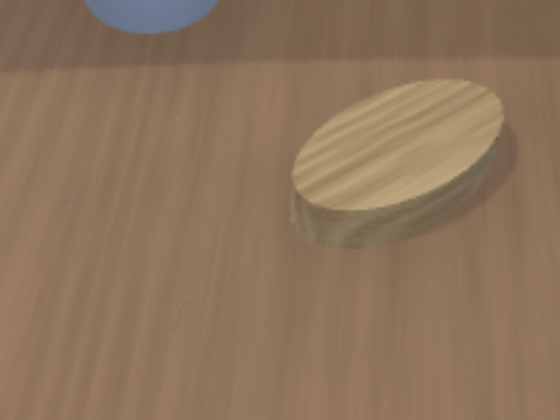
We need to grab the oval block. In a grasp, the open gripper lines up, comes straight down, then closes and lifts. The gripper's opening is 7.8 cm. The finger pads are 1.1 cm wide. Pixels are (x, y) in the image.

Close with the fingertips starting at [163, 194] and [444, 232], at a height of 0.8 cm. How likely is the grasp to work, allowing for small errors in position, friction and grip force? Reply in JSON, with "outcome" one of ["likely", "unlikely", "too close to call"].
{"outcome": "unlikely"}
